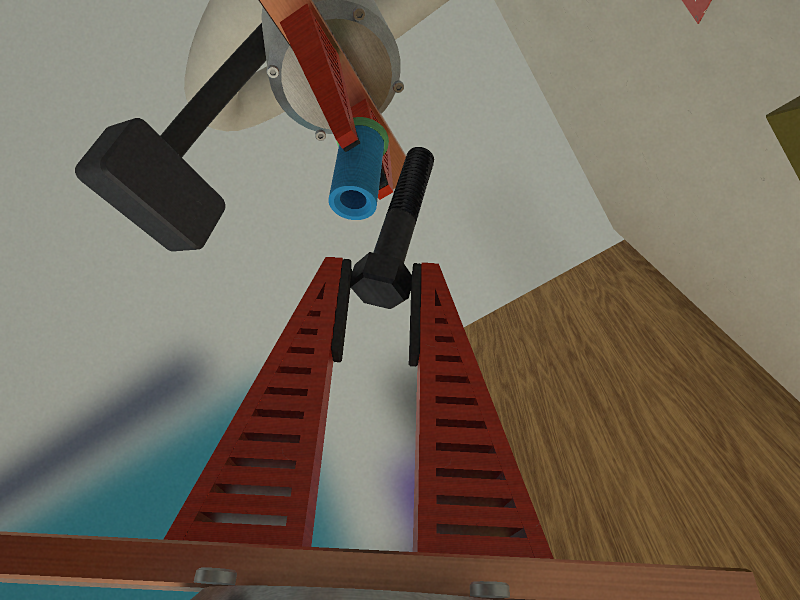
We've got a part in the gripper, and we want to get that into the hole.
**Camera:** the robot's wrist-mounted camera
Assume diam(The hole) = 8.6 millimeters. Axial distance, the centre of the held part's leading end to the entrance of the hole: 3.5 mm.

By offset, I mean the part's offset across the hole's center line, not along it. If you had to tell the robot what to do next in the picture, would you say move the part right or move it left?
I'd say move it left.
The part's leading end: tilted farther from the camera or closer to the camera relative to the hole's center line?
Closer
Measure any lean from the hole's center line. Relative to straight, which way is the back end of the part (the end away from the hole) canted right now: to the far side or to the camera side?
Far side
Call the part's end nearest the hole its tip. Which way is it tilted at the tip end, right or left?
right
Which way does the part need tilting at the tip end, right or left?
Left
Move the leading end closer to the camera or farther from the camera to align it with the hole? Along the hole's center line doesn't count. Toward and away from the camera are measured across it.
Farther
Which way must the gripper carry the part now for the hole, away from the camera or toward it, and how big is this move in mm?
Away from the camera, 25.2 mm.
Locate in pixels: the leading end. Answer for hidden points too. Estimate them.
(420, 157)
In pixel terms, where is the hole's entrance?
(352, 203)
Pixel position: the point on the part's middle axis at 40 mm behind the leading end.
(383, 272)
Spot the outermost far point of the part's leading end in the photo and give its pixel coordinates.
(418, 167)
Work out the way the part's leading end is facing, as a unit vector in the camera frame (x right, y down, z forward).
[0.24, -0.82, 0.52]
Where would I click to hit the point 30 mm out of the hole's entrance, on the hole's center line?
(340, 280)
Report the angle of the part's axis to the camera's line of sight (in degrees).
43 degrees
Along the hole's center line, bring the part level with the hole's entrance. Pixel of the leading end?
(421, 148)
